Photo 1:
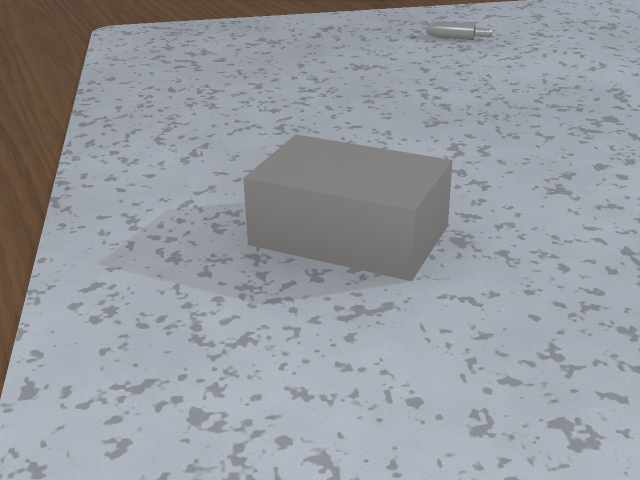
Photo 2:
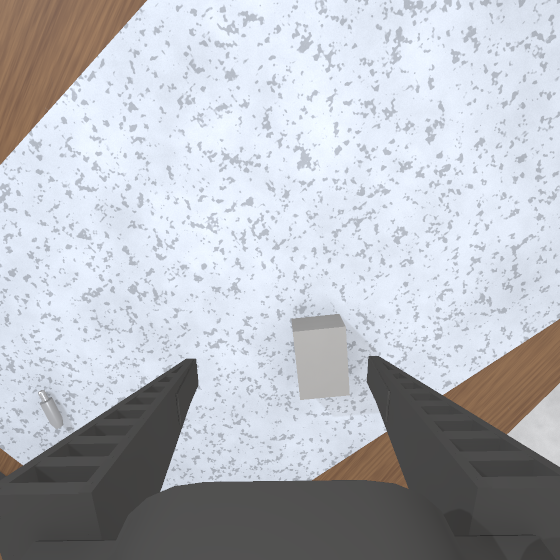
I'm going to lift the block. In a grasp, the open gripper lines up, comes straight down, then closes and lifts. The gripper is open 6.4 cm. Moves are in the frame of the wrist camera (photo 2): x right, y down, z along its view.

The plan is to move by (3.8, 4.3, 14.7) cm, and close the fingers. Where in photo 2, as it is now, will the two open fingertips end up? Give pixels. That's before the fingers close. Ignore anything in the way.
(287, 370) and (362, 369)

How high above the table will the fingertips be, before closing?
2.4 cm

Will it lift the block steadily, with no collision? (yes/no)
yes
